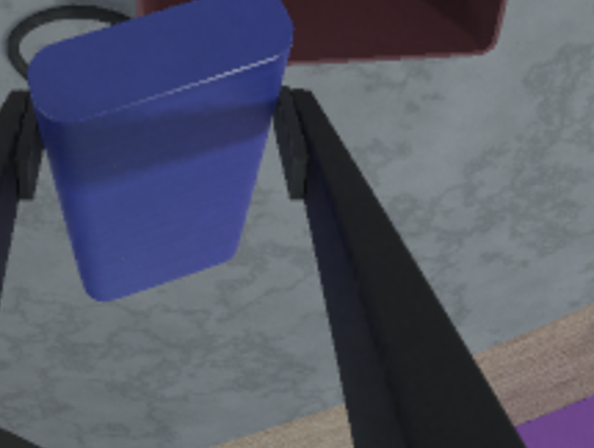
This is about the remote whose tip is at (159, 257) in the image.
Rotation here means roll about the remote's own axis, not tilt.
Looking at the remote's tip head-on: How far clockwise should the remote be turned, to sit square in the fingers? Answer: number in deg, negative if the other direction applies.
-20
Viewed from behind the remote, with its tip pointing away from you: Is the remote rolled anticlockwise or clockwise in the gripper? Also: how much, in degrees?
20° anticlockwise
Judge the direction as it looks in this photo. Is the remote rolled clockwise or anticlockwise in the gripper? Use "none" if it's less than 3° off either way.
anticlockwise
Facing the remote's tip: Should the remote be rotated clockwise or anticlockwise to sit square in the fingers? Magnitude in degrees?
20° anticlockwise
